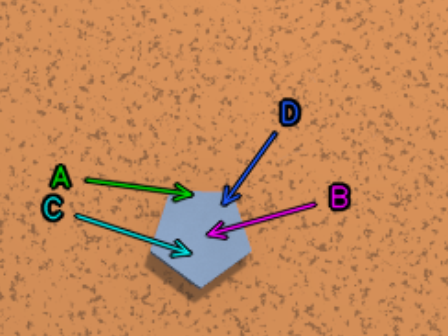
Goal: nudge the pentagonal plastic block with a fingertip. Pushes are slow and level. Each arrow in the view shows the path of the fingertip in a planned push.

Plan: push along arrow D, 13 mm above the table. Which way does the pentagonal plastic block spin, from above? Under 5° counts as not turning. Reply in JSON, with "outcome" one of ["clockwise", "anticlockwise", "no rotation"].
{"outcome": "no rotation"}
